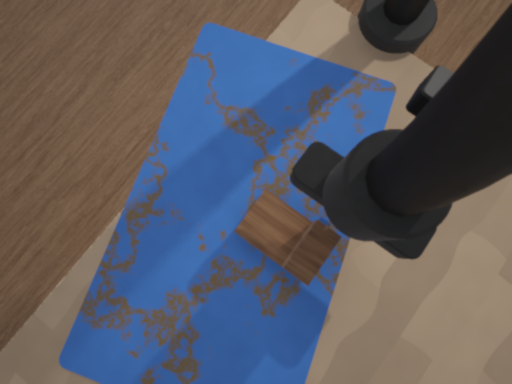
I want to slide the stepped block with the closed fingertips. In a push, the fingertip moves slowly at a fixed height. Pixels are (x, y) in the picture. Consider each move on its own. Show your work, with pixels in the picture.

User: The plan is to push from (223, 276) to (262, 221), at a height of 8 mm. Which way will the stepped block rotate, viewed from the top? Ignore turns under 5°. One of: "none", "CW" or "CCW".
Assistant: Center of mass: (296, 242)
Looking along the push, its line passes 43 mm left of the center of mass.
Pushing on the left turns it clockwise.
Answer: CW

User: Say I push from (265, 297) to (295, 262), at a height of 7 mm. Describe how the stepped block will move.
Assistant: Center of mass: (296, 242)
Looking along the push, its line passes 13 mm right of the center of mass.
Pushing on the right turns it counterclockwise.
Answer: It slides, and turns counterclockwise by about 5° (seen from above).
